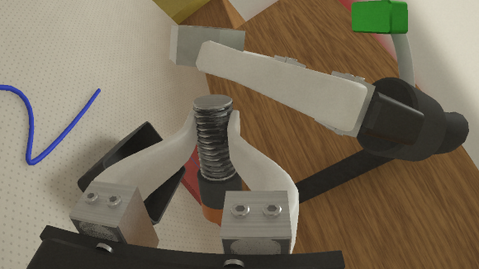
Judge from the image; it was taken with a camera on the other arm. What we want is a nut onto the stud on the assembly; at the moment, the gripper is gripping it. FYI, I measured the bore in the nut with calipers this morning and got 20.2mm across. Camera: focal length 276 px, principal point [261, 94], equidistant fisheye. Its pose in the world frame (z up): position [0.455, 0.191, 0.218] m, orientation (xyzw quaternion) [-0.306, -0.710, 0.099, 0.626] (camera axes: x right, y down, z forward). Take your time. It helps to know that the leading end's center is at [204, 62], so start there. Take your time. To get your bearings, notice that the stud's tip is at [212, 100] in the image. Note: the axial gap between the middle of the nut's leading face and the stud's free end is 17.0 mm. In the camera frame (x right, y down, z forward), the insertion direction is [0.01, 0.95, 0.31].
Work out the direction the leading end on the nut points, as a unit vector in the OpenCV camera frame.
[-0.11, 0.96, 0.25]

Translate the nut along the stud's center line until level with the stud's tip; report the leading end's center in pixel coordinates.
[206, 95]

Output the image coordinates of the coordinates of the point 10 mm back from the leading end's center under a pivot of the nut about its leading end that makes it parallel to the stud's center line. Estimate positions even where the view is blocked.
[203, 41]

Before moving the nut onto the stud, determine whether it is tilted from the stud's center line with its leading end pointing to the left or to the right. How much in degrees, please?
Left, 8°

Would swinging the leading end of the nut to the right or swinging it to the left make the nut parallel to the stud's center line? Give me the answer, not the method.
Right

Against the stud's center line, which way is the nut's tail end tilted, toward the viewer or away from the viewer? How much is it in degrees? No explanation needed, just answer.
Away, 2°

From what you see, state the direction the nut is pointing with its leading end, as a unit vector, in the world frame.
[0.07, 0.76, -0.65]

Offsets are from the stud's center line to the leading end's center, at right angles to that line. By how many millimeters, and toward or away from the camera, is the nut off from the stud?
8.4 mm away from the camera.

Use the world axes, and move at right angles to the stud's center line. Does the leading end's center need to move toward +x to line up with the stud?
Yes

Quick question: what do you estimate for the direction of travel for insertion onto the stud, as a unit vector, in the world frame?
[0.00, 0.84, -0.55]

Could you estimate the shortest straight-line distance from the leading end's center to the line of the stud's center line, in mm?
8.8 mm
